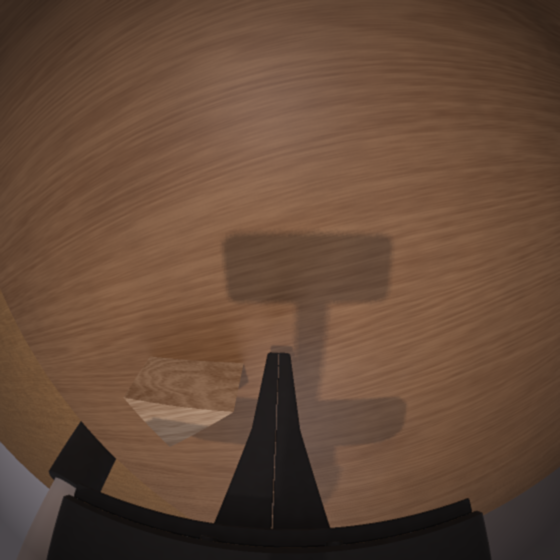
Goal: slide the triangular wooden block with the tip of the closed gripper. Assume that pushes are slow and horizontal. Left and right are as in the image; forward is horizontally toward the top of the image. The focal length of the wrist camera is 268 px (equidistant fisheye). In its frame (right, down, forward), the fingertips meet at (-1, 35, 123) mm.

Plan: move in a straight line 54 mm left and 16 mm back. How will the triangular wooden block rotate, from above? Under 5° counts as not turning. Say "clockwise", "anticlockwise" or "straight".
straight
